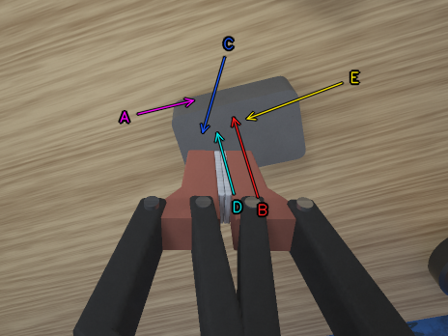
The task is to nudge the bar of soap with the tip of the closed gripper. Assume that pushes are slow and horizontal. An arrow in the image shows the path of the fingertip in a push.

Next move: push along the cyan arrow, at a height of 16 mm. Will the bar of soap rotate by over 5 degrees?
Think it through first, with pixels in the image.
The push goes from (233, 194) to (217, 133).
In the image, it goes mostly up.
The center of mass is at (237, 129).
The push's line passes left of the center of mass.
Pushing up, left of the center of mass, turns it clockwise.
Answer: Yes
